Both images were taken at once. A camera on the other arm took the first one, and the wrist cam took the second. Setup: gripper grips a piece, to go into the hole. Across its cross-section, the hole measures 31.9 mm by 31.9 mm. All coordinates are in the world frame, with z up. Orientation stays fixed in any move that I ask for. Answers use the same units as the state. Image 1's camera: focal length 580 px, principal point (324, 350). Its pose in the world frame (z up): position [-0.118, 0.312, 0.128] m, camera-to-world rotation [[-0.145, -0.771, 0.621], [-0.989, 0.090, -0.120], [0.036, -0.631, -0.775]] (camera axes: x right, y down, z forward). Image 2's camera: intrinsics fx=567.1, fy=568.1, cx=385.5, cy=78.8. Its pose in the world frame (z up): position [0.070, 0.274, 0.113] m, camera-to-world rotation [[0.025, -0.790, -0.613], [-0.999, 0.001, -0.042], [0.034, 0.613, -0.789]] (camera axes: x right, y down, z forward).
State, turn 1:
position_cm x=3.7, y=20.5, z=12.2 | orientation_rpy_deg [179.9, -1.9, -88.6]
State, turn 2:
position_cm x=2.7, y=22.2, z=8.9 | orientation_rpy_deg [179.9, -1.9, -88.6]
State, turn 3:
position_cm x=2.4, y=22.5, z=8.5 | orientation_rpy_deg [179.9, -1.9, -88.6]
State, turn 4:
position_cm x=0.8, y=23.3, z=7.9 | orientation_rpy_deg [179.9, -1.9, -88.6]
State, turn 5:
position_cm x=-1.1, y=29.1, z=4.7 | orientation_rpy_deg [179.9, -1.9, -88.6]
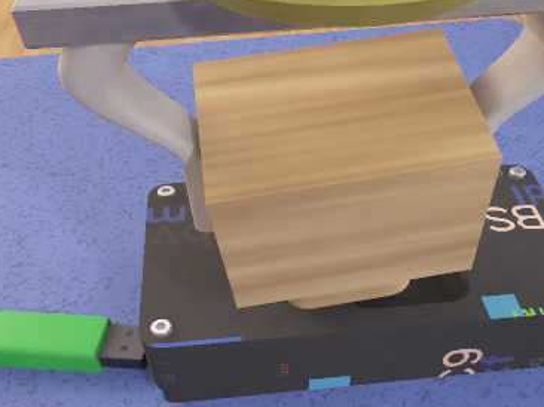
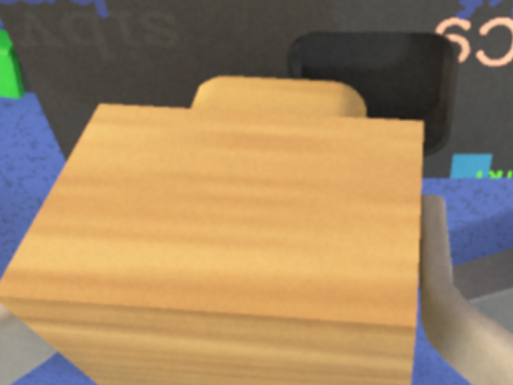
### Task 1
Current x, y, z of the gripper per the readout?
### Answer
x=-1.1, y=29.1, z=4.7
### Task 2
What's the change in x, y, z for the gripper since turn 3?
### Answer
x=-3.5, y=6.6, z=-3.8
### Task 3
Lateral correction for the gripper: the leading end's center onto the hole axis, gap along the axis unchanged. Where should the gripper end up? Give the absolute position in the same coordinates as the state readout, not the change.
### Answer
x=-0.8, y=27.4, z=4.7
